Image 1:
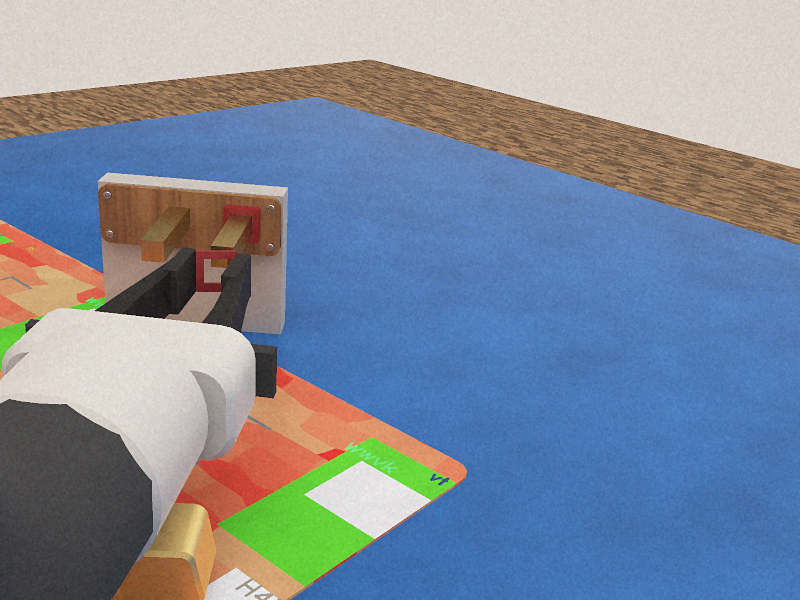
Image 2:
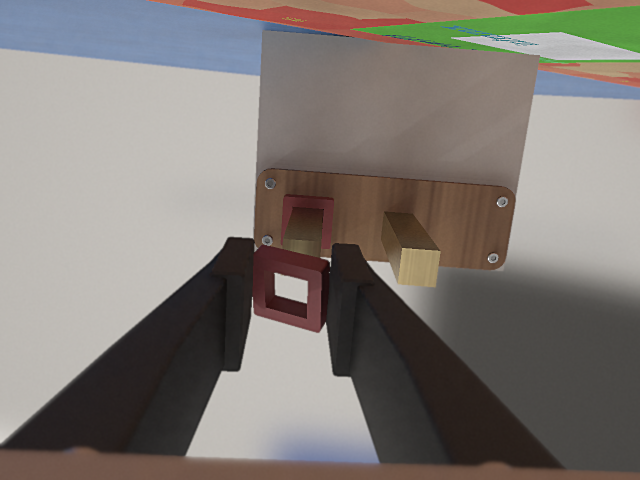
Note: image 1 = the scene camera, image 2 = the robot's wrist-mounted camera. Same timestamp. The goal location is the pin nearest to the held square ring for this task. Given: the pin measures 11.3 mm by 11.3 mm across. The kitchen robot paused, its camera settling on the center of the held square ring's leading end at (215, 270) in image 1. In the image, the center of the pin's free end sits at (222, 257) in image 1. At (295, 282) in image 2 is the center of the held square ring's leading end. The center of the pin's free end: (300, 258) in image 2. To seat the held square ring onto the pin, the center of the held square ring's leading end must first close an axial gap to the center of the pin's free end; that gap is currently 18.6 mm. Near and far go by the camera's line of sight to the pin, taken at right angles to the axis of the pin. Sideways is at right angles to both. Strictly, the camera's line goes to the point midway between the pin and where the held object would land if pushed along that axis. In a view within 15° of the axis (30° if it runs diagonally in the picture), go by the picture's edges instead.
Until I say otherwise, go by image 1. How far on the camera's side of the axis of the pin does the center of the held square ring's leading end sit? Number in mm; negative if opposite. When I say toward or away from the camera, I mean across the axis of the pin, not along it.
1
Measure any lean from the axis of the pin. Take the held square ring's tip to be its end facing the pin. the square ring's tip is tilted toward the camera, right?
no
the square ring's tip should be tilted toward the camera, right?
yes
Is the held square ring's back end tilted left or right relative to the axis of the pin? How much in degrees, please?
Right, 10 degrees
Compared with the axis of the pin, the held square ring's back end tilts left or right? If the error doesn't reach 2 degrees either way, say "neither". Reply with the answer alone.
Right
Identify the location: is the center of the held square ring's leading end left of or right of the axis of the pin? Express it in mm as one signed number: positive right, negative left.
0
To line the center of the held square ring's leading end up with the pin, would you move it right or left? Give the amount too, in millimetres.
0 mm
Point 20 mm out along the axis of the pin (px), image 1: (213, 272)
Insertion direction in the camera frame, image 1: [0.04, -0.41, 0.91]
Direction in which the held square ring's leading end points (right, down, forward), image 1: [-0.32, -0.14, 0.94]
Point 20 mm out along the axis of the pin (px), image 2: (297, 281)
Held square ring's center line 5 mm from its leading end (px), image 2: (287, 292)
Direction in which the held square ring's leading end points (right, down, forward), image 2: [0.37, -0.47, 0.80]
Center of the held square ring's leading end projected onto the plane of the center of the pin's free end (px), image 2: (299, 260)
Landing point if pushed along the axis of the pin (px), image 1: (223, 255)
